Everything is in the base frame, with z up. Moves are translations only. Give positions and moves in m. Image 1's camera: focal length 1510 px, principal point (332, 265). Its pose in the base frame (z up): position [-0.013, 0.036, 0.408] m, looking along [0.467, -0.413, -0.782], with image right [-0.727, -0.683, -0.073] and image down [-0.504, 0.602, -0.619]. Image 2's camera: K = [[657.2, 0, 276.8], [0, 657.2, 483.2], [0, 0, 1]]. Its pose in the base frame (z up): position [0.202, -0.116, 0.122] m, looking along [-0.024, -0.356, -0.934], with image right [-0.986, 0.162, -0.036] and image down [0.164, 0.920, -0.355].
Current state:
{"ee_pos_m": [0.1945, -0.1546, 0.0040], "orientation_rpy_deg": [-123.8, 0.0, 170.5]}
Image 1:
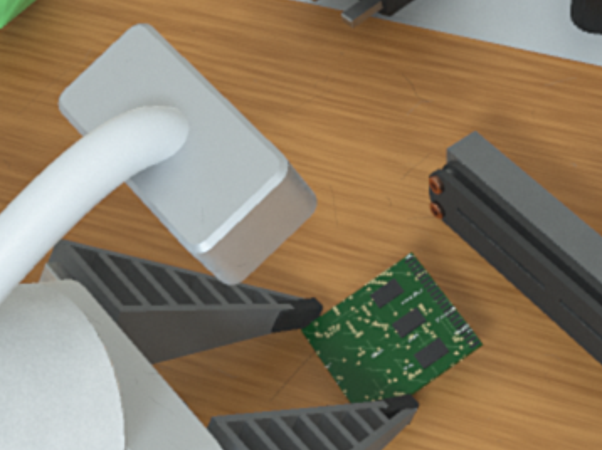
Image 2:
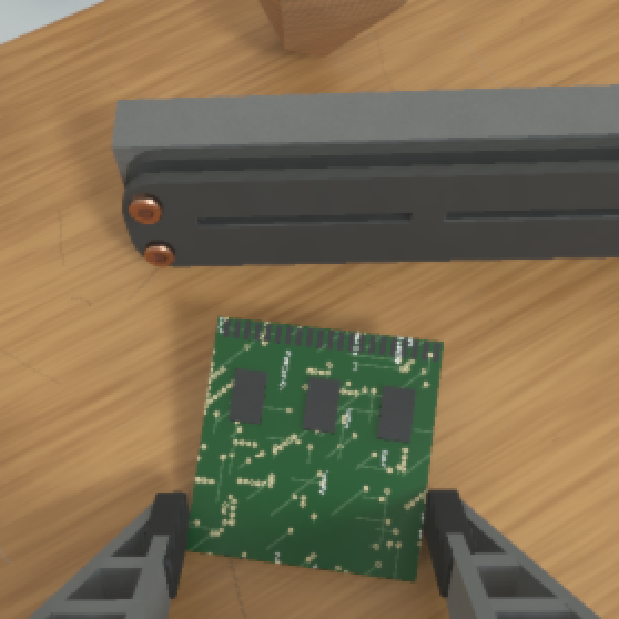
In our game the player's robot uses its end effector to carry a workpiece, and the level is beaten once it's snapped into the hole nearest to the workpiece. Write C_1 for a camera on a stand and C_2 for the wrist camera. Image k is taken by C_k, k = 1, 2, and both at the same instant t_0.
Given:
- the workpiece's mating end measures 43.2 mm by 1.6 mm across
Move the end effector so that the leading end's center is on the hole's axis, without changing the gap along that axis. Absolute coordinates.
[0.1992, -0.1554, 0.0039]
